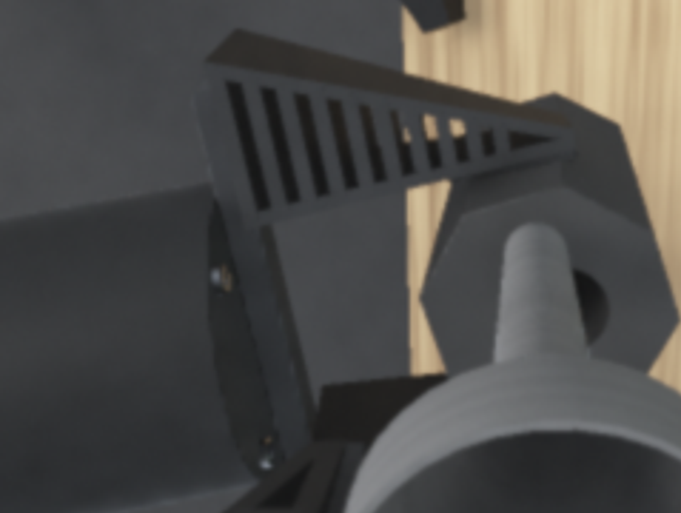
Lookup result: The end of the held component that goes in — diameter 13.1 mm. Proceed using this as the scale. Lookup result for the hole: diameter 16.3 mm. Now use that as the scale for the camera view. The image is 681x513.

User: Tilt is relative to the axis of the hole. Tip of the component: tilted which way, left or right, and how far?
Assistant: 2° to the left
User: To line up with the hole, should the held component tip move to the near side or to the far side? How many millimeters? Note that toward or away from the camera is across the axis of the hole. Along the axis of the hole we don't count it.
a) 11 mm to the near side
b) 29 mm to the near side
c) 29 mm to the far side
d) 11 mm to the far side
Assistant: d
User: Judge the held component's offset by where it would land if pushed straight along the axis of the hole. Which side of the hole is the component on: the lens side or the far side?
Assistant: the lens side
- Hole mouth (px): (562, 310)
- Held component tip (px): (535, 252)
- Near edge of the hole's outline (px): (561, 267)
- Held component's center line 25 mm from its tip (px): (539, 323)
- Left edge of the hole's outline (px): (515, 311)
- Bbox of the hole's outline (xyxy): [515, 267, 609, 353]
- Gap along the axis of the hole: 0 mm
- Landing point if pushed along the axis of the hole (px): (535, 251)
